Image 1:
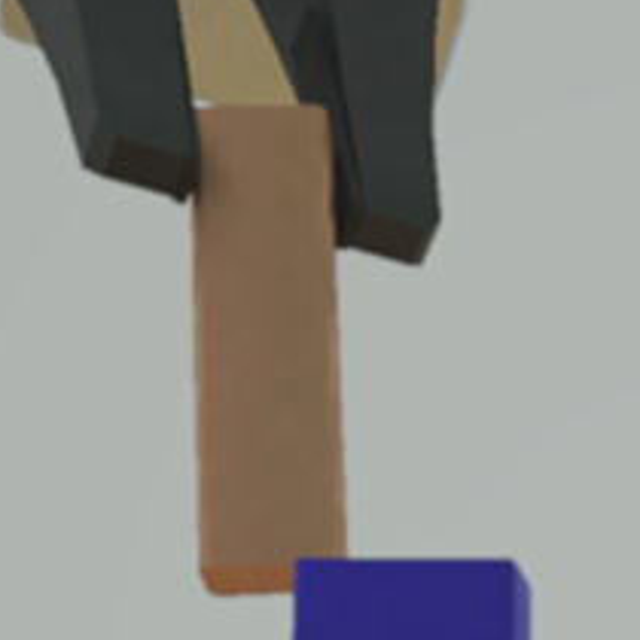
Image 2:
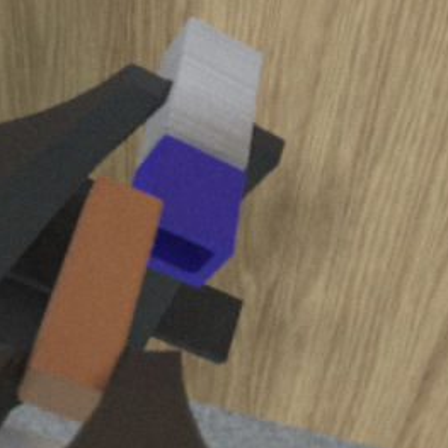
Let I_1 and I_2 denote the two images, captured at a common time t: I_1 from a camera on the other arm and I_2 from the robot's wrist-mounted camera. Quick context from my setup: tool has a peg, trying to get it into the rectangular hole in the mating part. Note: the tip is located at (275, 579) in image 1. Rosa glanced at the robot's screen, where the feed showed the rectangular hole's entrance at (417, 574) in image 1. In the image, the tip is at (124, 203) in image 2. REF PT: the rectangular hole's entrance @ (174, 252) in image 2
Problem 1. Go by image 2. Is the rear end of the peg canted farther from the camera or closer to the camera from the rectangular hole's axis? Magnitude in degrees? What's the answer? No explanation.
Closer, 8.8°
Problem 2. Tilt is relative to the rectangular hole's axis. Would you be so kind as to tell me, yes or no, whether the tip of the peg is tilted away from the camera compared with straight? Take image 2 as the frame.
Yes
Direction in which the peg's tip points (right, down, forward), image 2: [0.11, -0.66, 0.75]
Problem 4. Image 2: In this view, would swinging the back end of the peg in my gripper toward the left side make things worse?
Yes
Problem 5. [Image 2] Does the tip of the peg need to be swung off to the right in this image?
No.
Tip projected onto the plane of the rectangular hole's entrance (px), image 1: (275, 592)
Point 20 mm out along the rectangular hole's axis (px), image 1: (423, 308)
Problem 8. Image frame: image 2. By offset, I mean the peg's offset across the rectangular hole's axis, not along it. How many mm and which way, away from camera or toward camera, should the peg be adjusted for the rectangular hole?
10.1 mm away from the camera.
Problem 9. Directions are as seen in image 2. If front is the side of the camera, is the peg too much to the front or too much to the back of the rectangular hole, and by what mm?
Too much to the front, 10.1 mm.
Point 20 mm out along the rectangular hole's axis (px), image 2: (154, 356)
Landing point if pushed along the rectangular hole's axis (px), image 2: (125, 199)
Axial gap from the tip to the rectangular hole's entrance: 1.0 mm
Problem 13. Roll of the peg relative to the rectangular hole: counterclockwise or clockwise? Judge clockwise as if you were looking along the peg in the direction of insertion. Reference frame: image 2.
Counterclockwise
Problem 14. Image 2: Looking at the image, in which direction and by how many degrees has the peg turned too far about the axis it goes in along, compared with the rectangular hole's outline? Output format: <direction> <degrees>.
counterclockwise 7.3
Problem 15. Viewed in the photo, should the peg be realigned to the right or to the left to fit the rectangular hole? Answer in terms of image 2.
Right
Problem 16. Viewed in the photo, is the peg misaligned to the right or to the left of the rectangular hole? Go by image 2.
Left
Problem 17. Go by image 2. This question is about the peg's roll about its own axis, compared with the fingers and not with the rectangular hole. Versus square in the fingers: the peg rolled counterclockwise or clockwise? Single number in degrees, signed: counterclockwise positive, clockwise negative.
-25.0
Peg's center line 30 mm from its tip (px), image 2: (78, 348)
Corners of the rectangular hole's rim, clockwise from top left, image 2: (154, 226), (216, 254), (194, 277), (133, 250)
